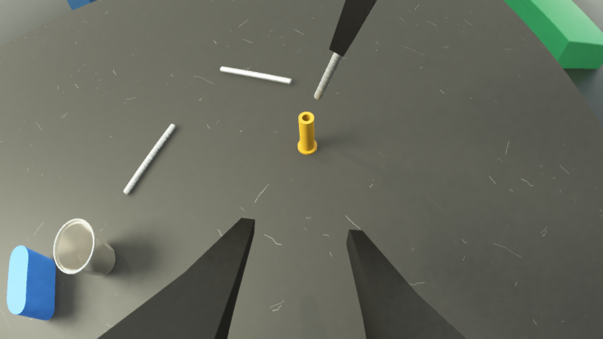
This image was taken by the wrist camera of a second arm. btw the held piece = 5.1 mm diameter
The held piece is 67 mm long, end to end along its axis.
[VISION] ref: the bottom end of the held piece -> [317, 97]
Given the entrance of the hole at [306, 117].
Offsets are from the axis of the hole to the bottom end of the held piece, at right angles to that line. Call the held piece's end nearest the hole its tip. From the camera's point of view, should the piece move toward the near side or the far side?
Toward the near side.

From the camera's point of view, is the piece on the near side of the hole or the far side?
The far side.

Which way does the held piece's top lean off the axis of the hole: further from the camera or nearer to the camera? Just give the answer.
nearer

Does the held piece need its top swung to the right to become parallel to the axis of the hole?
no

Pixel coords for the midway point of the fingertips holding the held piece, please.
[341, 45]

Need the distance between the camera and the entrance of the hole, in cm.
20.1 cm

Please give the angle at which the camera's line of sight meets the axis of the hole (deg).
38°

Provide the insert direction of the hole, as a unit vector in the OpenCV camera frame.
[0.04, 0.49, 0.87]

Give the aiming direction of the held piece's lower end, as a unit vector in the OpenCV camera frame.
[-0.23, 0.38, 0.89]

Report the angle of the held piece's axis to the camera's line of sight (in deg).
40°

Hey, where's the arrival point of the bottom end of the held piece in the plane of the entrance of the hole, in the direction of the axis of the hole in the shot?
[317, 108]
